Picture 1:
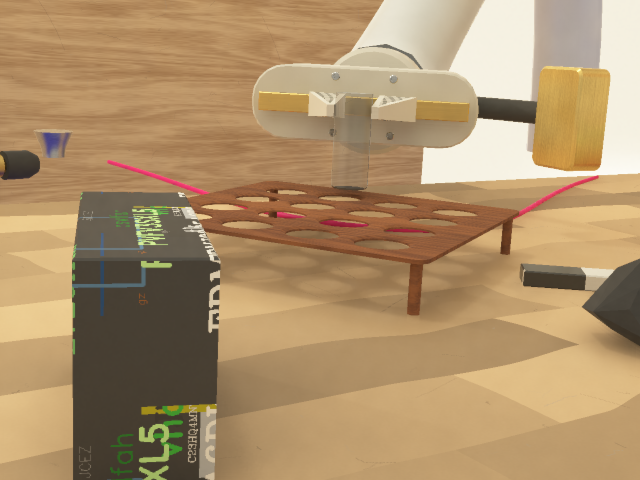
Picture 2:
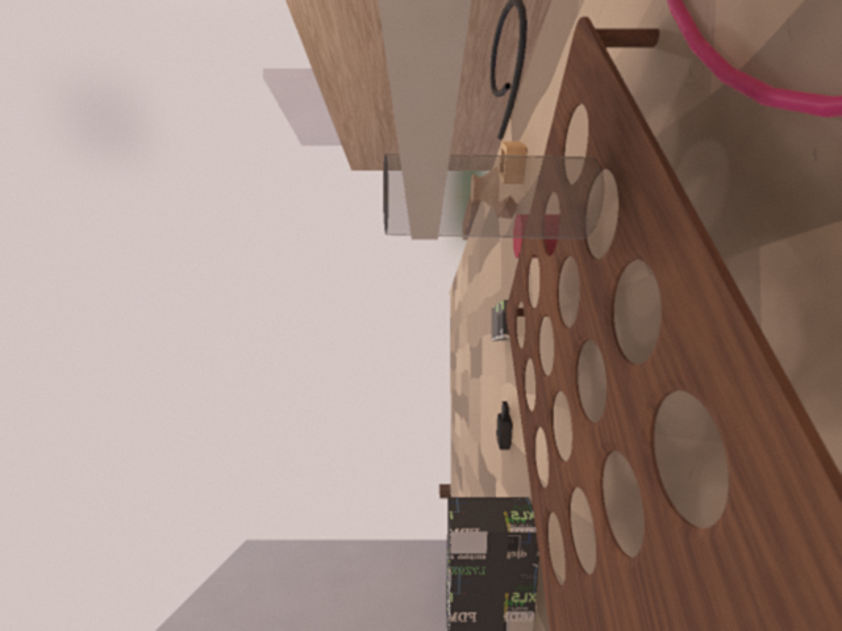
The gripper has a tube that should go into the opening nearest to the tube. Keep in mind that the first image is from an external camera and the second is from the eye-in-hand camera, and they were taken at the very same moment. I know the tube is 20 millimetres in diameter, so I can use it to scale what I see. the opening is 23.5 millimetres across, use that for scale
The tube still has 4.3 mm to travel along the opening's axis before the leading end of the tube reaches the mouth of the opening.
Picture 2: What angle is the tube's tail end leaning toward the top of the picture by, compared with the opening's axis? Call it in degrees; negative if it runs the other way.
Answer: +1

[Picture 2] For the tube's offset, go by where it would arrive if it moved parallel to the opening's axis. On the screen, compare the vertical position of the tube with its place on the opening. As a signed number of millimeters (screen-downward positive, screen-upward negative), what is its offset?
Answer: -4 mm

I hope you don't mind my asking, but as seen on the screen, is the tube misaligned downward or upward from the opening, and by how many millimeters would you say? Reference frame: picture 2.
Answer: Upward, 4 mm

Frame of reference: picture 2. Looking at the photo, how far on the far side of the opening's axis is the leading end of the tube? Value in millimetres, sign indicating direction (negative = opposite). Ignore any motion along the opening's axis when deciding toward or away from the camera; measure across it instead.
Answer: -6

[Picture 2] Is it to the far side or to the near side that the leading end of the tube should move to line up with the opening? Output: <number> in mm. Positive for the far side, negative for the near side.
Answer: +6
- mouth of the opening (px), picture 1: (339, 196)
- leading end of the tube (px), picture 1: (349, 188)
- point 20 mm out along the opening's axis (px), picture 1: (341, 160)
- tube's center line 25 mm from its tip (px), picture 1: (351, 142)
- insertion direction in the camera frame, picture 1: [-0.05, 0.98, 0.20]
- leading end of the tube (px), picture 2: (589, 199)
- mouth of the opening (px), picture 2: (595, 215)
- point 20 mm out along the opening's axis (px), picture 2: (521, 215)
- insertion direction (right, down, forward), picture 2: [1.00, 0.00, 0.00]
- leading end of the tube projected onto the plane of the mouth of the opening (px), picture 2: (606, 199)
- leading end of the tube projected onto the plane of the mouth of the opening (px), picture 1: (348, 195)

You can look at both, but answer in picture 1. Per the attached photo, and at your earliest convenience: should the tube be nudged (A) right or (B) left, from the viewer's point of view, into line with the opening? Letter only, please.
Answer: B

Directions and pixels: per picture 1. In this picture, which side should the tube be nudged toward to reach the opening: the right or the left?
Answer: It should be nudged toward the left.
